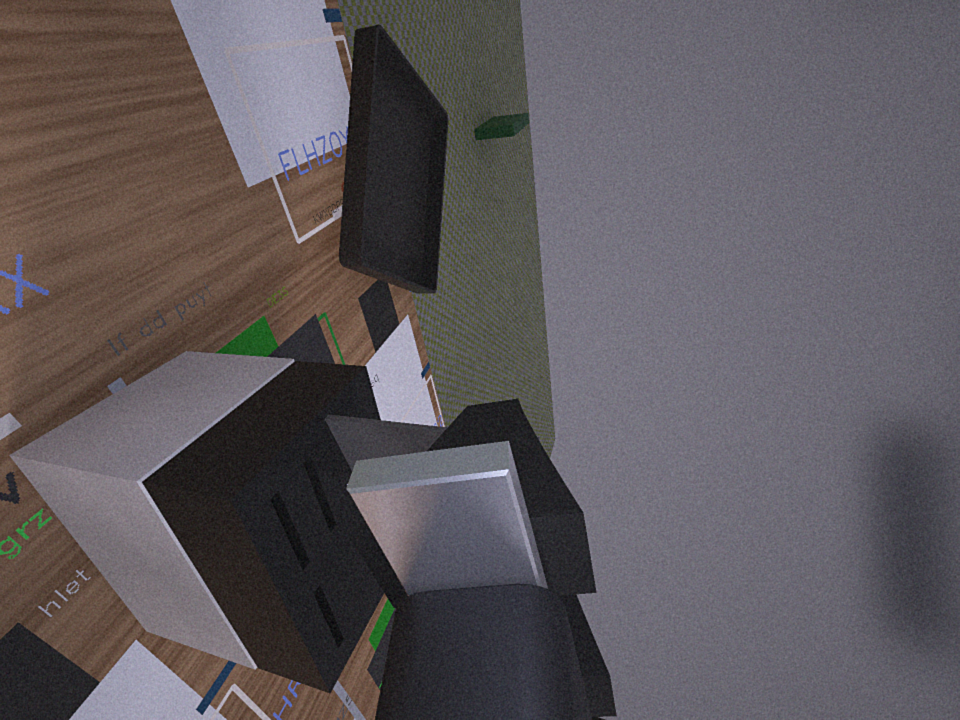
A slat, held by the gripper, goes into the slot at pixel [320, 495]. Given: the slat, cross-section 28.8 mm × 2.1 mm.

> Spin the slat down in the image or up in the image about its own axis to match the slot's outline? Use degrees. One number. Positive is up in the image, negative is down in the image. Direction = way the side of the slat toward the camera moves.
7
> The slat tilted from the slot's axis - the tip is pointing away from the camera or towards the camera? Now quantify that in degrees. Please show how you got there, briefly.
Tip at (342, 448)
10 mm back along its center line: (367, 452)
If it were straight, that would be at (369, 452)
The difference has a component of 1.1 px towards the camera
At about 1.63 px/mm, that's 1.1 / 1.63 = 0.7 mm
Its tail end leans asin(0.7 / 10) = 4° that way, so its tip points away from the camera
=> away, 4°
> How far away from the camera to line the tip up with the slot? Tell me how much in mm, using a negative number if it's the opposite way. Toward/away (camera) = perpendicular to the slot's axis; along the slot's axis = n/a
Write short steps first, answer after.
Tip at (342, 448), slot at (320, 495)
Gap along the axis ≈ 2.2 mm
Pushed straight in, it lands at (337, 448)
Its miss has a component of 5.0 px away from the camera
Scale that way ≈ 1.83 px/mm
Offset = 5.0 / 1.83 = 2.7 mm
=> -2.7
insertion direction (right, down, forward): [-0.94, -0.06, 0.33]
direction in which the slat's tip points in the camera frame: [-0.92, -0.04, 0.39]
